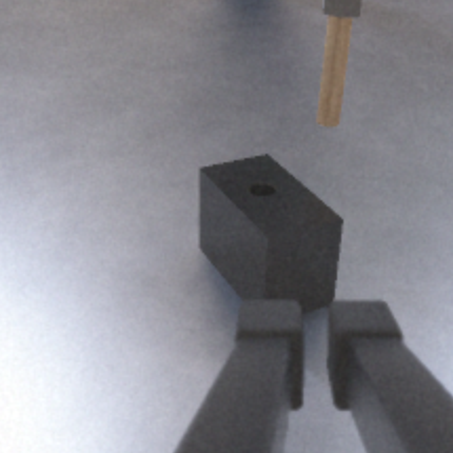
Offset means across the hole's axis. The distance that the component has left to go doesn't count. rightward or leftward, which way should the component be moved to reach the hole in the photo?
leftward
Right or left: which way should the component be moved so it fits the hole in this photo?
left
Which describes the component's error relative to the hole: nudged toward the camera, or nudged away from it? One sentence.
It's nudged away from the camera.
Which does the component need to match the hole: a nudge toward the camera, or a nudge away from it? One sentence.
It needs a nudge toward the camera.
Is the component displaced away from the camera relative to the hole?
Yes
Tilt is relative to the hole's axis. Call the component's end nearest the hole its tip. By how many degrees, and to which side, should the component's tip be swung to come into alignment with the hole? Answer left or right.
2 degrees, right
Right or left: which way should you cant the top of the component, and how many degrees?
Left, 2 degrees
